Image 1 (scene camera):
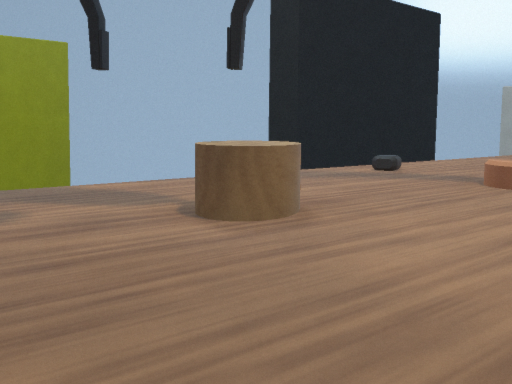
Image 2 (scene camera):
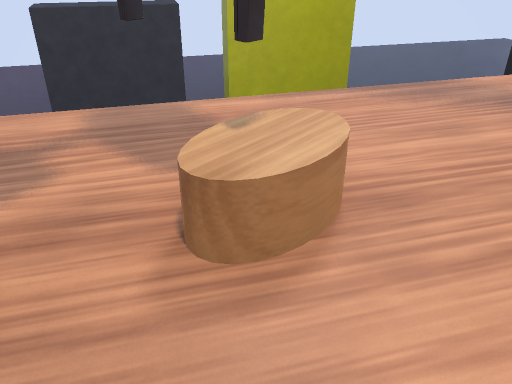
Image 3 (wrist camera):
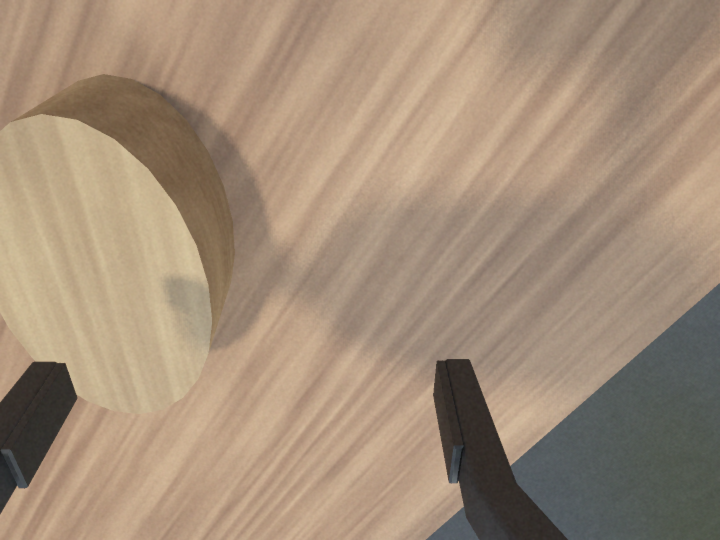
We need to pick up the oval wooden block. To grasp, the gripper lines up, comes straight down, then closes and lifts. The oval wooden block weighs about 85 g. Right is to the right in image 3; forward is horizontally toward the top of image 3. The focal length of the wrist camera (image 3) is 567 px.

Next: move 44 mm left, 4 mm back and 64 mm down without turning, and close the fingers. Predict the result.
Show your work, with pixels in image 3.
Open fingertips: [14, 240] and [256, 239]
Their height above the table: 12 mm
Way in: clear.
The fingers overlap it by 25 mm from their tips.
Width at the pads: 56 mm
Once gripped, the pads press on it head-on.
Weight: about 85 g
Center of mass: [122, 252], 1 mm horizontally from the middle of where it's gripped
The pads can hold that.
Answer: It's held firmly, and lifts cleanly.

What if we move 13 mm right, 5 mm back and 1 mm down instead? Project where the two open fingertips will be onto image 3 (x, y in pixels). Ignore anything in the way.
[147, 393] and [497, 391]

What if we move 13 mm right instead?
[141, 378] and [501, 376]

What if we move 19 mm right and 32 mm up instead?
[115, 533] and [594, 527]

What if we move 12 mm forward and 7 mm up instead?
[36, 356] and [444, 353]

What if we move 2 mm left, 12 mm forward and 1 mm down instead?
[45, 326] and [425, 324]

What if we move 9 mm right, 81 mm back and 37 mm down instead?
[214, 487] and [429, 485]
